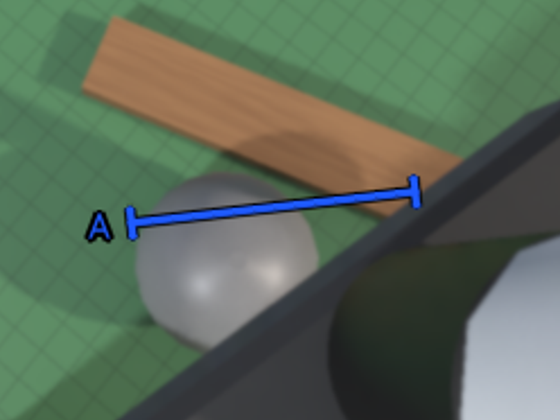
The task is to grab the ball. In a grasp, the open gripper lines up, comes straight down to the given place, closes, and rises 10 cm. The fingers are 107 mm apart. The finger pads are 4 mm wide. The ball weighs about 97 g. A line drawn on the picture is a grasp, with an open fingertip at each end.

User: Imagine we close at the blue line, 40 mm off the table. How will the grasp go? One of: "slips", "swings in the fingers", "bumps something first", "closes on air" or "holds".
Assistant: slips
